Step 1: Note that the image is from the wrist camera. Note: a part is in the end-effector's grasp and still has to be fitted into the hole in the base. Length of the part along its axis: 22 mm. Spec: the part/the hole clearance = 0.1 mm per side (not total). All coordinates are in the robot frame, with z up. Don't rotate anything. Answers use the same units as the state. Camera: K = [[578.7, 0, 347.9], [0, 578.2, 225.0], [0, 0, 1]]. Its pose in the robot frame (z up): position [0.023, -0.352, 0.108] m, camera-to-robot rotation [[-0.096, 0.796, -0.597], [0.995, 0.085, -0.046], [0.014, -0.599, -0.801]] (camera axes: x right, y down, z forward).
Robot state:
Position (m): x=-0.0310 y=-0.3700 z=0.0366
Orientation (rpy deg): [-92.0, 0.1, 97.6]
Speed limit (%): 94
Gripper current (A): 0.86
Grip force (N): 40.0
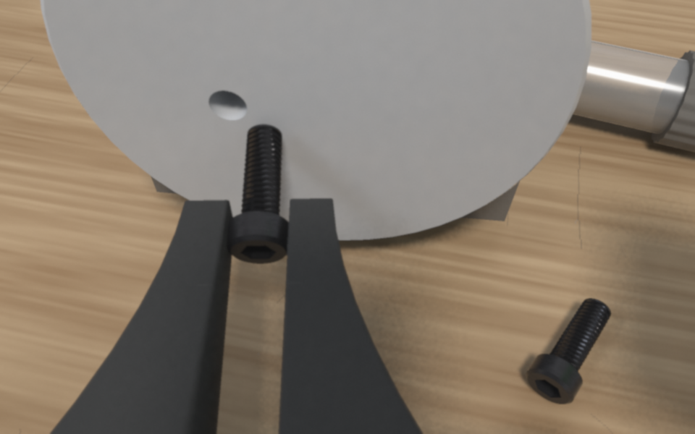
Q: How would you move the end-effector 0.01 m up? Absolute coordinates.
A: x=-0.0310 y=-0.3700 z=0.0466

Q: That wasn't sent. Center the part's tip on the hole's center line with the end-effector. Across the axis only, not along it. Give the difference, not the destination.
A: x=0.0000 y=-0.0060 z=0.0040
